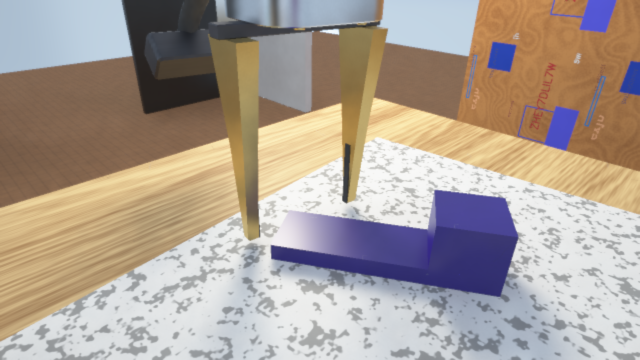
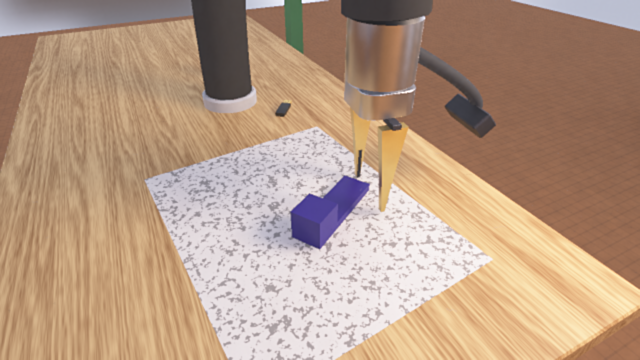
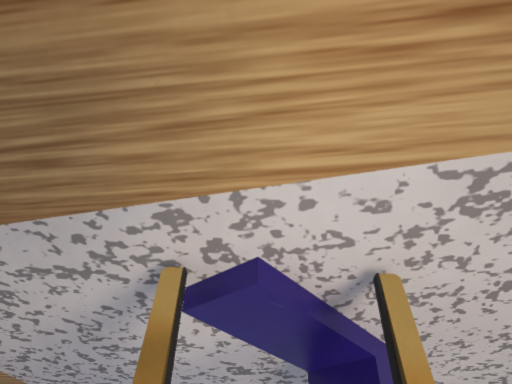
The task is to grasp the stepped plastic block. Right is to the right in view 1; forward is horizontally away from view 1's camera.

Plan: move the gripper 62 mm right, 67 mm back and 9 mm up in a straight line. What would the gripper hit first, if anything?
The stepped plastic block
